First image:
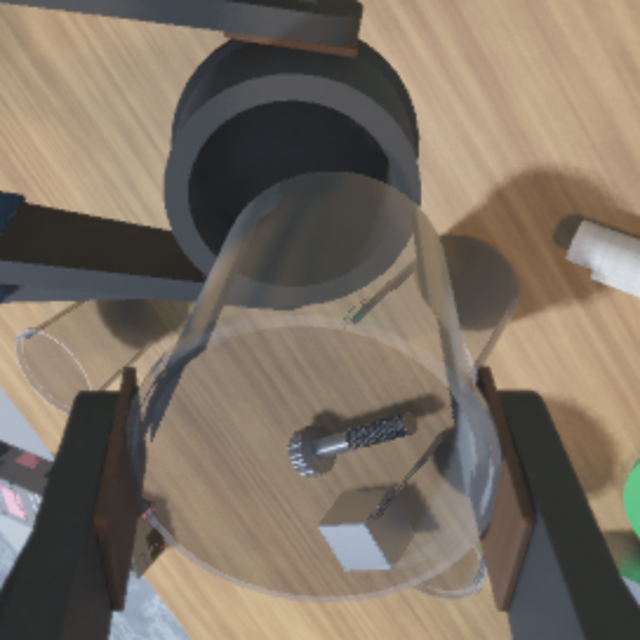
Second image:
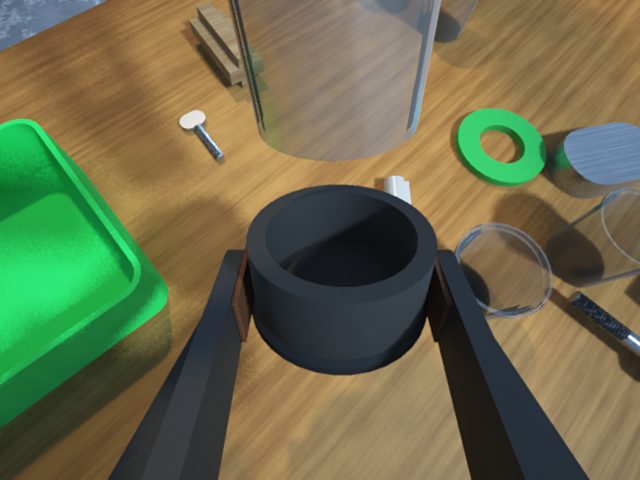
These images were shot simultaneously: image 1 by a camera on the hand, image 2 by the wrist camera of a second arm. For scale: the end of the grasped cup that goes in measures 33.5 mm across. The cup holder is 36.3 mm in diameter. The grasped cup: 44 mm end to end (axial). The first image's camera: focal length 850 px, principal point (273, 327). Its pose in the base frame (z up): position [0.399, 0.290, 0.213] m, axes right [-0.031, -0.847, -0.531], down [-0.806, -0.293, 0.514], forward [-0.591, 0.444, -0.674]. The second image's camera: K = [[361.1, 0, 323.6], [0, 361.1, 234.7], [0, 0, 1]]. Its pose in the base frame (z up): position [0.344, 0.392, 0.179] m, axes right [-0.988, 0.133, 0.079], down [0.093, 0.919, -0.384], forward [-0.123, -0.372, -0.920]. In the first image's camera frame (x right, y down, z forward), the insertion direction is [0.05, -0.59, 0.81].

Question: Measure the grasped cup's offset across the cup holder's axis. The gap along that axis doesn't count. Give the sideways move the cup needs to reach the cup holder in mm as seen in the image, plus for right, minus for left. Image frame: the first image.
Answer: -6.9 mm
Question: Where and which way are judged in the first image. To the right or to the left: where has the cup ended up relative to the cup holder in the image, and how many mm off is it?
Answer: To the right, 6.9 mm
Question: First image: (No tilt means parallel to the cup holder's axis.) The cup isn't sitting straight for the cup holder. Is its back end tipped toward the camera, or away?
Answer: Toward
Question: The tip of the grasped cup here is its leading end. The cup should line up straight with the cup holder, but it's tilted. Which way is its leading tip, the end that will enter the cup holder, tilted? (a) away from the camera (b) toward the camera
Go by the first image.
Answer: a
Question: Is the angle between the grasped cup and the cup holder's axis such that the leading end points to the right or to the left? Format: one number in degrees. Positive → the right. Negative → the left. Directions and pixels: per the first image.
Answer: 4
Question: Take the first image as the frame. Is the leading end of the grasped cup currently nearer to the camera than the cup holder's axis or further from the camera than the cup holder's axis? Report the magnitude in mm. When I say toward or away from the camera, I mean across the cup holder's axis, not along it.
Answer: 0.5 mm nearer
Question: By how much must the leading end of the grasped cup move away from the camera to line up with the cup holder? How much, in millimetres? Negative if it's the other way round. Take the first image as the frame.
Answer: 0.5
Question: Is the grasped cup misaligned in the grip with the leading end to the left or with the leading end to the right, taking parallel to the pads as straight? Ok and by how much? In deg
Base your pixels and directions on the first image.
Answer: 7° right
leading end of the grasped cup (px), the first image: (332, 275)
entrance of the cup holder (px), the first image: (291, 200)
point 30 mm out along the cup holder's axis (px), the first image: (285, 297)
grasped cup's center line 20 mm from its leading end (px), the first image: (323, 350)
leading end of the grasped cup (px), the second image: (337, 119)
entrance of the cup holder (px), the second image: (341, 231)
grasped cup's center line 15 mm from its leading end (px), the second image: (335, 42)
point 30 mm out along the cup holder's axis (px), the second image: (346, 105)
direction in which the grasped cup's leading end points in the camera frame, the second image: [0.05, 0.73, 0.68]
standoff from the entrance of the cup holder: 24.8 mm
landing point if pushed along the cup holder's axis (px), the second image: (334, 215)
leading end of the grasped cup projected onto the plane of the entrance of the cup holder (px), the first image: (331, 198)
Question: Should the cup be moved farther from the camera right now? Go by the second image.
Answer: No
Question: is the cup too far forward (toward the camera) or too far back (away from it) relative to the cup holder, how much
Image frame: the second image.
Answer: too far back, 6.7 mm
